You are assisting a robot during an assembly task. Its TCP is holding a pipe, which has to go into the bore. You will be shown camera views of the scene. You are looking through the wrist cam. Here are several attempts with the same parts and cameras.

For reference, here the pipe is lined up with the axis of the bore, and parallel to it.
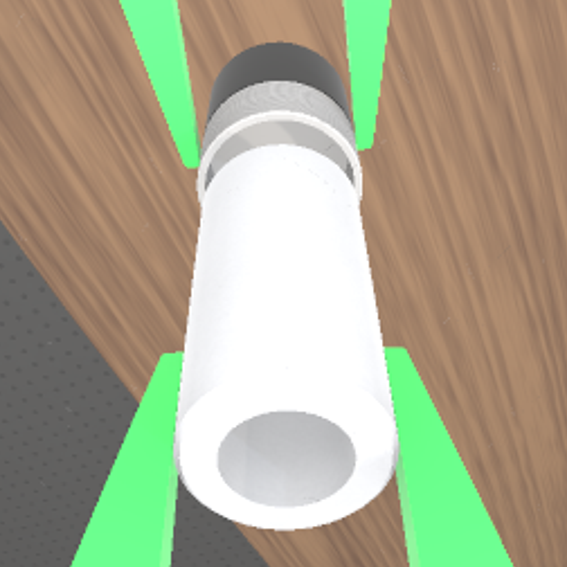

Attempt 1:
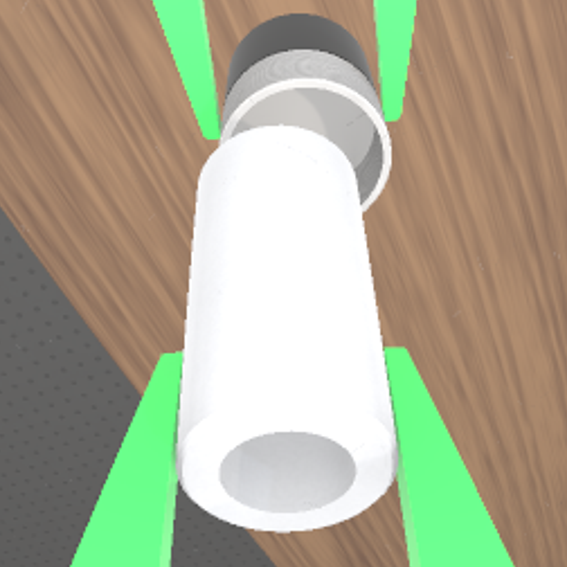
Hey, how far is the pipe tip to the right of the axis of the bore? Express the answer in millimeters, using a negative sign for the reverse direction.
-5.8
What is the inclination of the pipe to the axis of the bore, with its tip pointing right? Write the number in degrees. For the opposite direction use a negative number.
0
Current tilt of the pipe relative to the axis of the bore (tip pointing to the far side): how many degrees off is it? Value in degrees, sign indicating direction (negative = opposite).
-7

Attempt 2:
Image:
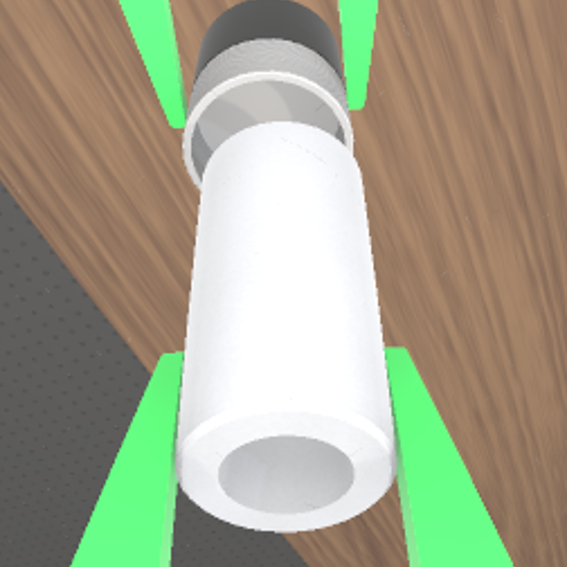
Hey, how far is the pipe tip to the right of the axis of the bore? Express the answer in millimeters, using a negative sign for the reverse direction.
2.7
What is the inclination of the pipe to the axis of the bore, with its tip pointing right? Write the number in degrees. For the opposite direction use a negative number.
0
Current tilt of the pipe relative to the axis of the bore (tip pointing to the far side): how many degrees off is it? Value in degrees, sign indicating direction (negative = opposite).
-4

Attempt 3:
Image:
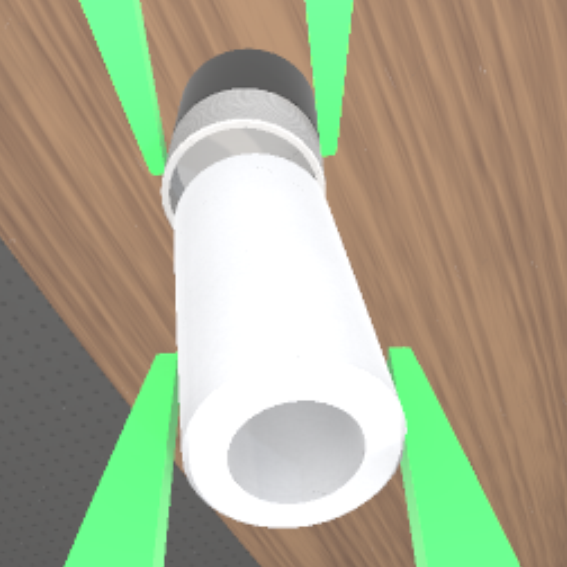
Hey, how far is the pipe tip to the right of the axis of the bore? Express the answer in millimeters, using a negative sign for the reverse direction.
2.1
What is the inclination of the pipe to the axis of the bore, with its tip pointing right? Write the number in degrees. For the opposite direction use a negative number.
-6
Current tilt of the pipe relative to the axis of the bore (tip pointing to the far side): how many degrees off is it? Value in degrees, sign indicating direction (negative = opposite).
3

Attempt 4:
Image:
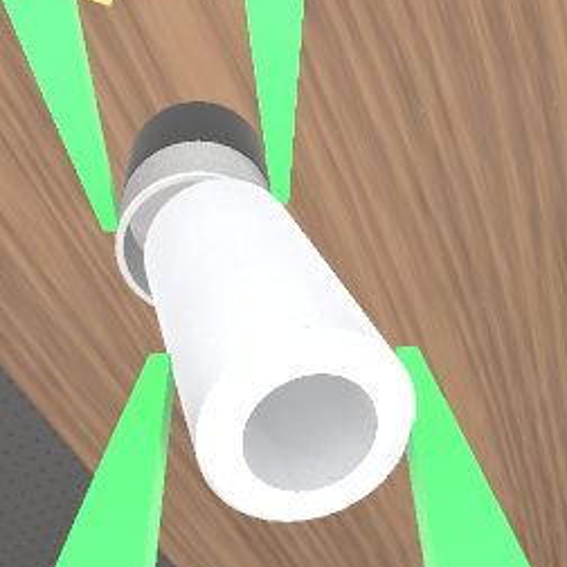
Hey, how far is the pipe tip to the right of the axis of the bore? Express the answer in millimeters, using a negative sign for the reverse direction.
4.7
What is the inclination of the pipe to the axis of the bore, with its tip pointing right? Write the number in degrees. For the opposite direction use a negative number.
-9
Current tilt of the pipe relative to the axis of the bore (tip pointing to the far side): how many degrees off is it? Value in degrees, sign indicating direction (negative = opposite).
7

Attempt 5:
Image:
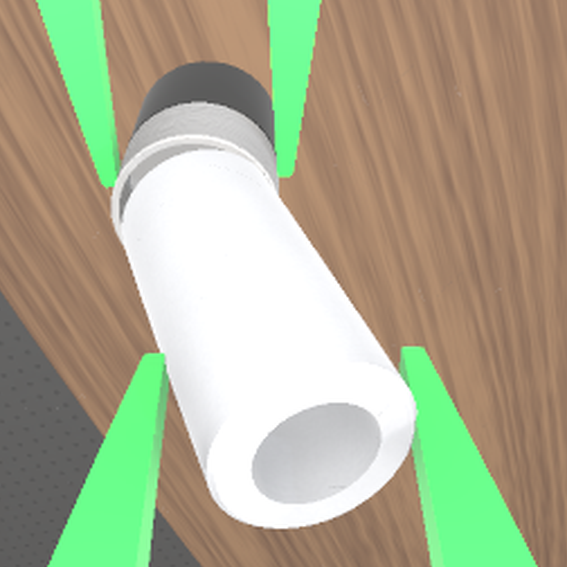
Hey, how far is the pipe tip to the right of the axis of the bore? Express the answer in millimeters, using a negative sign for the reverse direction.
1.3
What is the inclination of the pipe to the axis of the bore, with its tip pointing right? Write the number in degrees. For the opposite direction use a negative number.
-17

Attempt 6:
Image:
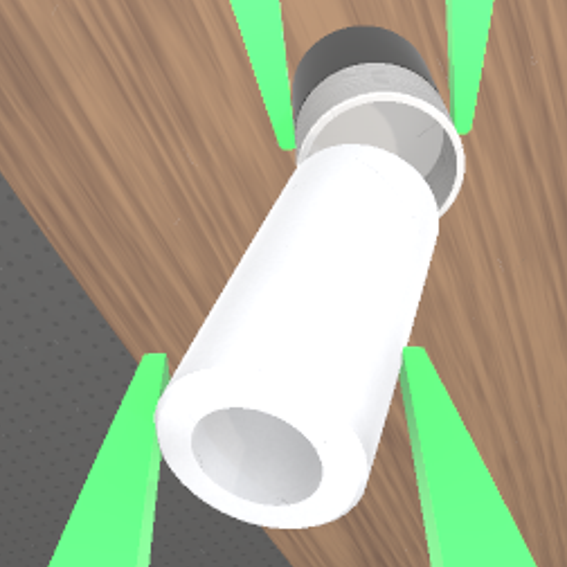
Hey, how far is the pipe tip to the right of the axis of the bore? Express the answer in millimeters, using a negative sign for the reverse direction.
-6.1
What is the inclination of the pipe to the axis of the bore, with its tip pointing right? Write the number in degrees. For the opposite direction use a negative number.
17

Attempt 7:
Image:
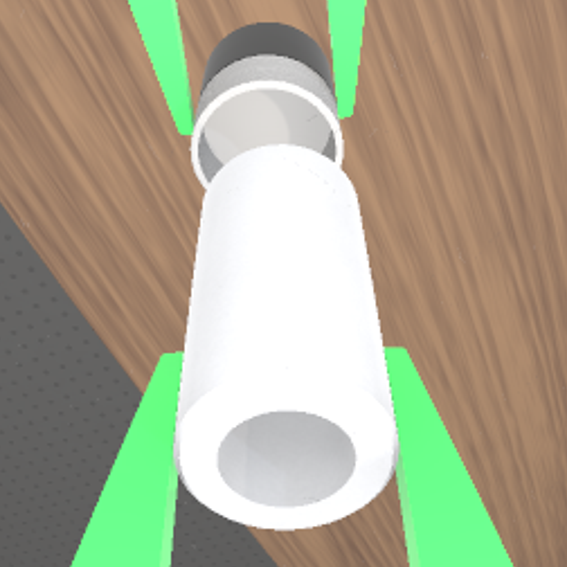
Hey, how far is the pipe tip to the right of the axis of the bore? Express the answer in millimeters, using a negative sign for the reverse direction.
2.8
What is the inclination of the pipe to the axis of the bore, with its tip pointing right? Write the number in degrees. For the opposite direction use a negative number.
0
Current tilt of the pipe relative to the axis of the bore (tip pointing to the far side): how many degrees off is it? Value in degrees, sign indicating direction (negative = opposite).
0
